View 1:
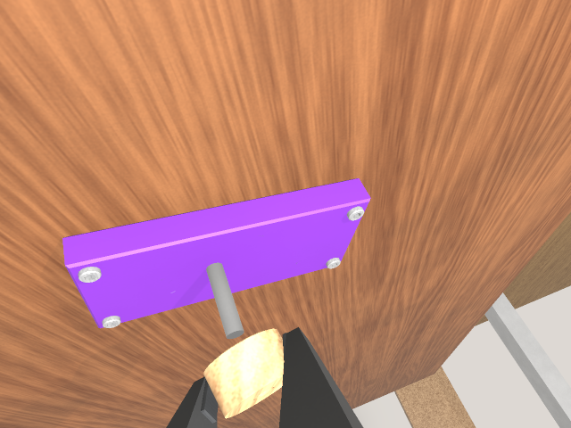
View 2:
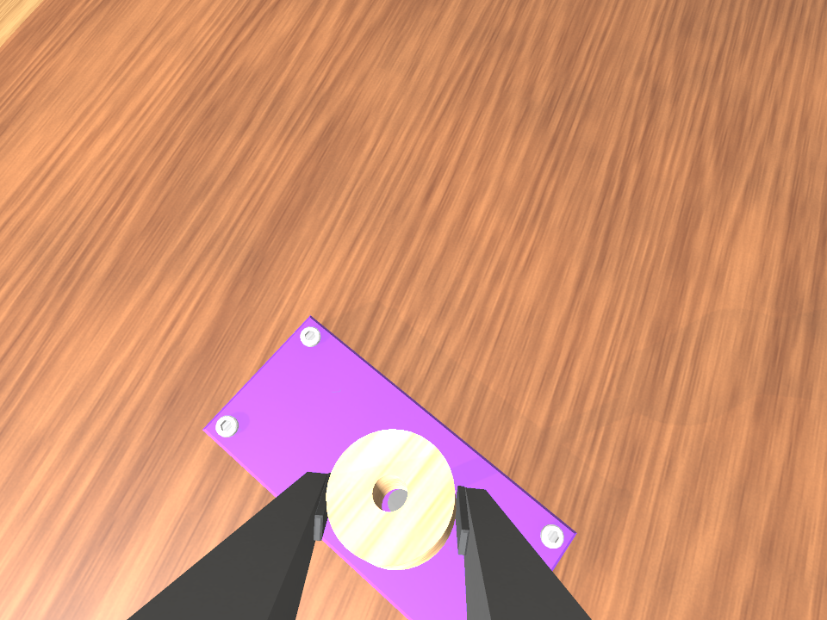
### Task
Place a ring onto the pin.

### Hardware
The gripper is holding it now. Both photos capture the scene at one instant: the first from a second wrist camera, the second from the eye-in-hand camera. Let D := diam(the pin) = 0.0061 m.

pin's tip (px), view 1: (235, 334)
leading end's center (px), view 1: (241, 351)
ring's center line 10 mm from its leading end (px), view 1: (256, 380)
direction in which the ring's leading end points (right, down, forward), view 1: [-0.51, -0.75, 0.42]
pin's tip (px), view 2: (400, 502)
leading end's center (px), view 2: (397, 505)
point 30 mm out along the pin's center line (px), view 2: (402, 501)
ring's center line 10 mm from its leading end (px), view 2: (392, 497)
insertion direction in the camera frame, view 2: [-0.03, 0.35, 0.94]
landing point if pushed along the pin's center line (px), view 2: (397, 505)
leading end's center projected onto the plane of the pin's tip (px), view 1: (235, 333)
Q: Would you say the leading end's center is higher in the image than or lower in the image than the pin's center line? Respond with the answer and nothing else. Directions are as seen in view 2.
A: lower
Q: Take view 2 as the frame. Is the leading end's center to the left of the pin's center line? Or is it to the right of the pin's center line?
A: left
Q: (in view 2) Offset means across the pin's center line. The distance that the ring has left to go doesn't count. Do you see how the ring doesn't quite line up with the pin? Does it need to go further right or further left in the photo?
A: It needs to go further right.
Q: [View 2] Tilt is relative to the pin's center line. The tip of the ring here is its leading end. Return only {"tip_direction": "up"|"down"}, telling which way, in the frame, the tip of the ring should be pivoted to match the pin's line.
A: {"tip_direction": "up"}
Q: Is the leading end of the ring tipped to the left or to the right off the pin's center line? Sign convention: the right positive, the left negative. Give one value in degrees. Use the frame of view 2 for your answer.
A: 7
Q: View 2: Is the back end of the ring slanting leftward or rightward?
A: It slants leftward.
